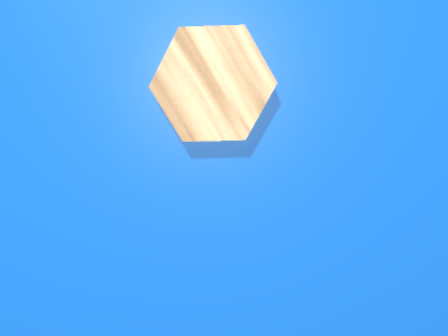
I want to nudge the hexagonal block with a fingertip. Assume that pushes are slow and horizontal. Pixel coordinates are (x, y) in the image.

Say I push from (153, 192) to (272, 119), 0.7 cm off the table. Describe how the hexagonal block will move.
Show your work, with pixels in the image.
In the image, it goes mostly right.
The center of mass is at (212, 84).
The push's line passes below the center of mass.
Pushing right, below the center of mass, turns it counterclockwise.
Answer: It slides, and turns counterclockwise by about 25° (seen from above).
